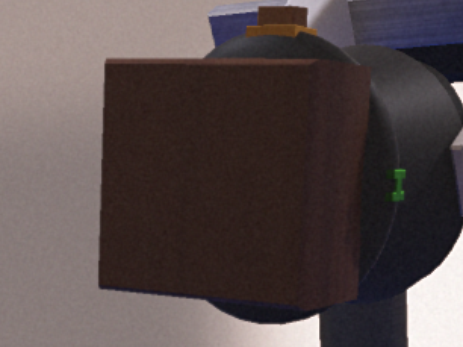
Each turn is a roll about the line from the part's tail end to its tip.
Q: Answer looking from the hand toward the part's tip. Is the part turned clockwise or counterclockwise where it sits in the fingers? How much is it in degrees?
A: Counterclockwise, 5°
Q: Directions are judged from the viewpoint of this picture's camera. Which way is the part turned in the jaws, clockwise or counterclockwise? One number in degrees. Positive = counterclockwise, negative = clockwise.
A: -5
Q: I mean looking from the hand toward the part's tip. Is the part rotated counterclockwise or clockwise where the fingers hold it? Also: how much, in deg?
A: Counterclockwise, 5°
